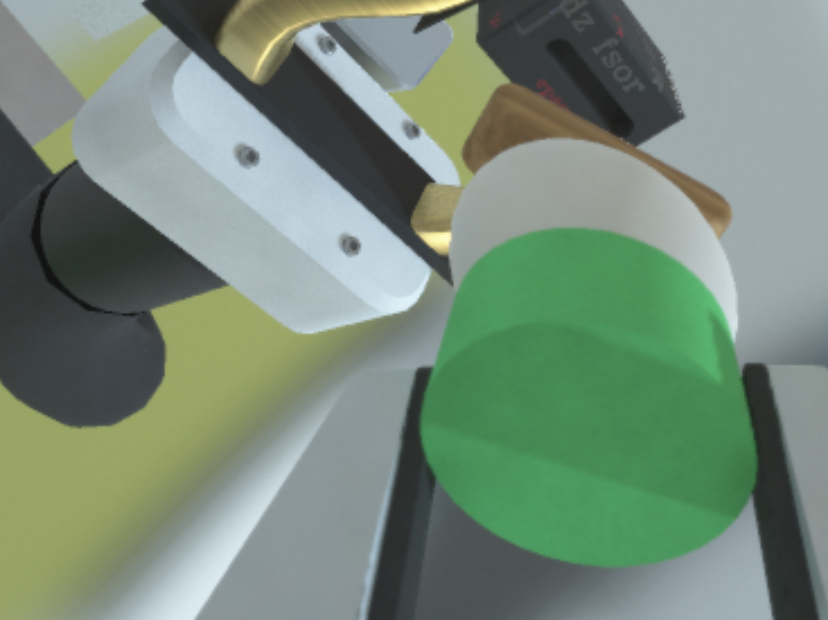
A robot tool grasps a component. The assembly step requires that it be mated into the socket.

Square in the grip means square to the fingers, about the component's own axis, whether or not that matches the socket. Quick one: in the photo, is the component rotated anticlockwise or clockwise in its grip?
It's rotated clockwise in its grip.

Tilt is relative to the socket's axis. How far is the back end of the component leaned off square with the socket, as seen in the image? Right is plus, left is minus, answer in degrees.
-4.7°

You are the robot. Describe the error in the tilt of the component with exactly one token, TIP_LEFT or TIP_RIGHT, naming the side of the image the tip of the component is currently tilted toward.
TIP_RIGHT

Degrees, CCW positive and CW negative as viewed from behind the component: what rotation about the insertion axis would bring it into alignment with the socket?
-25.5°

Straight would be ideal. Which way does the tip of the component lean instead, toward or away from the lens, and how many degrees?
Away from the lens, 11.3°
